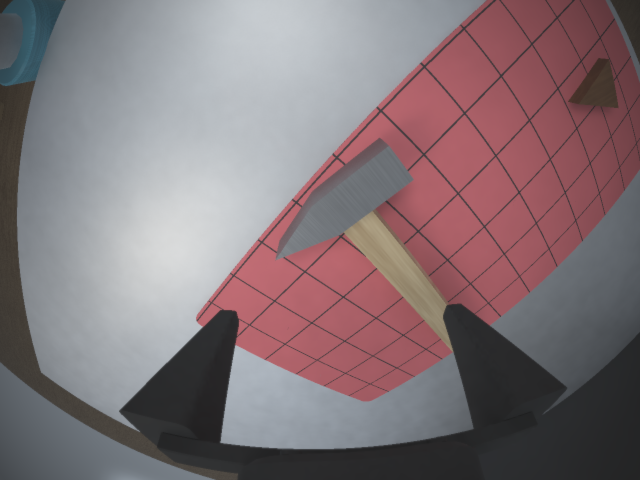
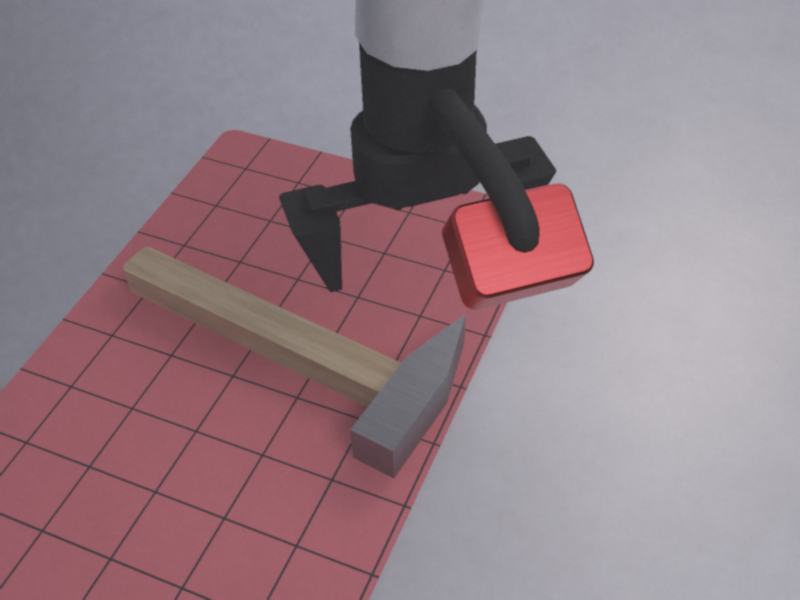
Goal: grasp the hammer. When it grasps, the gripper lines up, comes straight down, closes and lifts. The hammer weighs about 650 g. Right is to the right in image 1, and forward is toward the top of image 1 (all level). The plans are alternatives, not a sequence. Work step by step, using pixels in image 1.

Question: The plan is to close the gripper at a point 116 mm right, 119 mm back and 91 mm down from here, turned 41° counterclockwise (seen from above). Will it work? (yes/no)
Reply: Open fingertips: (409, 351) and (484, 304)
Their height above the table: 29 mm
Way in: clear.
Between the pads: nothing. They close 7 mm short of it.
Answer: no

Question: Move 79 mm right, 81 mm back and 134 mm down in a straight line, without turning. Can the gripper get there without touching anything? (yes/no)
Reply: Path of the gripper's tip: (344, 317) to (408, 274)
Height above the table: 120 mm to -14 mm
After 157 mm, a finger hits the table at (449, 271).
Answer: no
